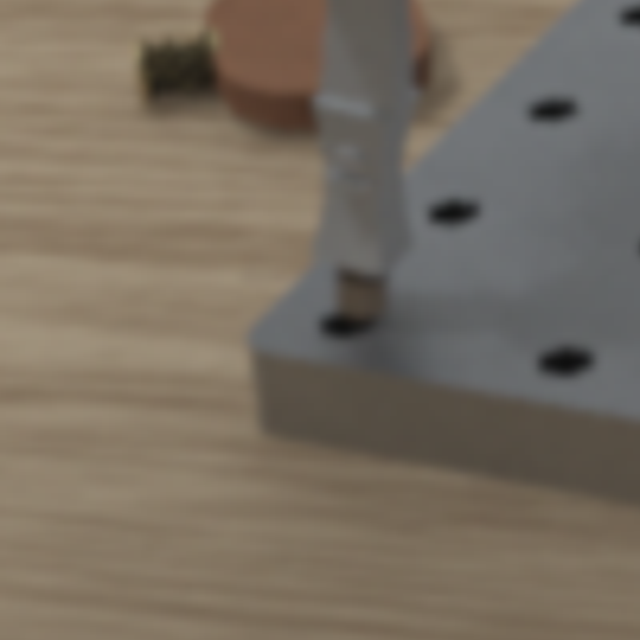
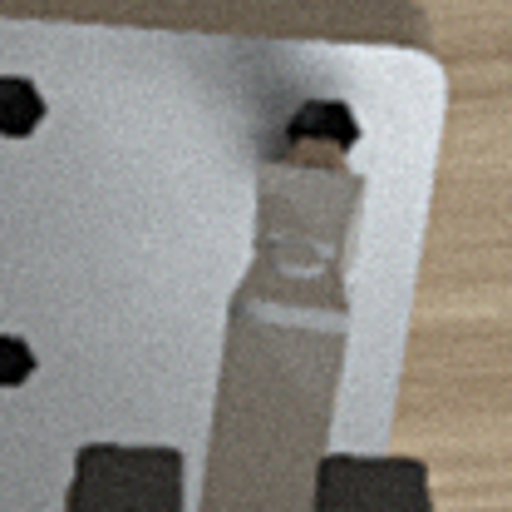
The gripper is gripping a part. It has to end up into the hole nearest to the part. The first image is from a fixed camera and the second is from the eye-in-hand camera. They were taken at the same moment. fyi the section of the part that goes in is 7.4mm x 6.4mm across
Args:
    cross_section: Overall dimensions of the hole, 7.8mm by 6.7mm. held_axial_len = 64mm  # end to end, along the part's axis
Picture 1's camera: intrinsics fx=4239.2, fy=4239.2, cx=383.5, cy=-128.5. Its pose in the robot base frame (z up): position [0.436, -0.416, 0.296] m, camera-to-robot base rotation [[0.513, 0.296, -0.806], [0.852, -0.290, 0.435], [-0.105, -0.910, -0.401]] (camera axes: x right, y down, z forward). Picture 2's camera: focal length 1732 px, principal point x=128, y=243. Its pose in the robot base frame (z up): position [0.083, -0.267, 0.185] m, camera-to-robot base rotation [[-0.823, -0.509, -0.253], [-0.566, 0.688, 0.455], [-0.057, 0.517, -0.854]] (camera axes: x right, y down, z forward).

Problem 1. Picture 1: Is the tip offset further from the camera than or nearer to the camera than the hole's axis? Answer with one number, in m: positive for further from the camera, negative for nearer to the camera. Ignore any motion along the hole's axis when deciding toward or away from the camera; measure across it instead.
+0.003
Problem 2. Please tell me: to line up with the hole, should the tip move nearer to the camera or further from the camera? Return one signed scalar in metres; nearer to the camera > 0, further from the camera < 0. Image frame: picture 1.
+0.003
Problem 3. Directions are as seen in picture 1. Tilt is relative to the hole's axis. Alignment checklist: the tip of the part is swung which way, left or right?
left
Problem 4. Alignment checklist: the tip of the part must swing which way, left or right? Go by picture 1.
right
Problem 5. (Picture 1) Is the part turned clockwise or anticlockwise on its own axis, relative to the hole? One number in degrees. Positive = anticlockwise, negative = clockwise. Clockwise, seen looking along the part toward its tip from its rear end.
+1
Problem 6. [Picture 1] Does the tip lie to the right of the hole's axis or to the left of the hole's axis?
right
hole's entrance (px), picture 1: x=345, y=324
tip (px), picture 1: x=361, y=304
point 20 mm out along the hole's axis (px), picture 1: x=327, y=180
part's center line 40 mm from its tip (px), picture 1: x=368, y=13
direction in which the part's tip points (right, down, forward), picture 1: [-0.02, 0.91, 0.41]
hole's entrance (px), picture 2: x=323, y=131
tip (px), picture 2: x=316, y=168
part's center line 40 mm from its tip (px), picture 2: x=269, y=437
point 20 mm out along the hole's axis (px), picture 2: x=332, y=240
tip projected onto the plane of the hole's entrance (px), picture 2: x=316, y=164
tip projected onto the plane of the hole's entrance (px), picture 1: x=361, y=310
